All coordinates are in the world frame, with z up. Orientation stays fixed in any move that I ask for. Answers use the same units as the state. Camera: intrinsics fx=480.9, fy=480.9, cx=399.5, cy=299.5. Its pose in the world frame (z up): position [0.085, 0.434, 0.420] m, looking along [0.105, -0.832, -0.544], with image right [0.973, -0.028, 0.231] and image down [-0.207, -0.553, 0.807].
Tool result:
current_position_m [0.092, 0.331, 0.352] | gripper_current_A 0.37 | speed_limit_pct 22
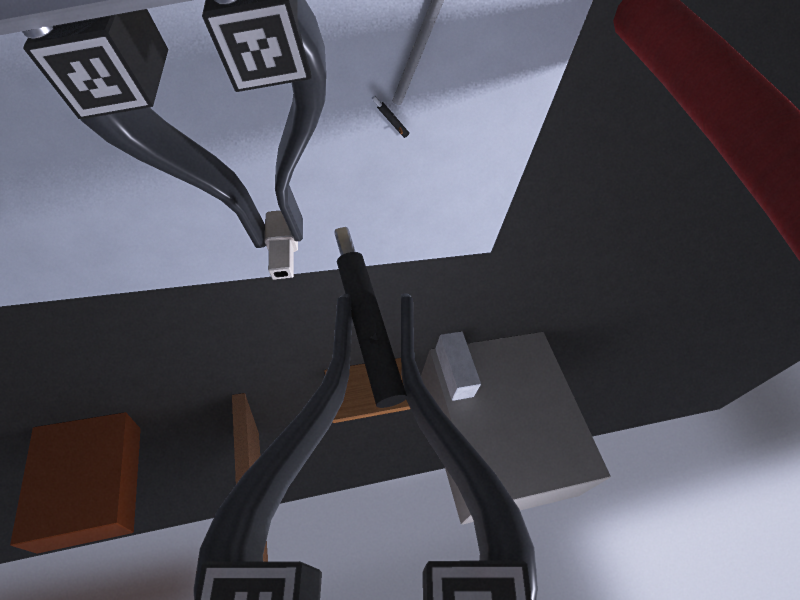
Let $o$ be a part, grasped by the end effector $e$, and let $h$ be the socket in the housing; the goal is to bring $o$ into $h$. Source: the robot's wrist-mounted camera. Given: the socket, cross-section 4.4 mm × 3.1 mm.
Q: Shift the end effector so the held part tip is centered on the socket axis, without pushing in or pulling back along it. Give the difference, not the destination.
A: [-0.022, -0.020, -0.003]
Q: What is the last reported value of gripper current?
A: 0.37 A
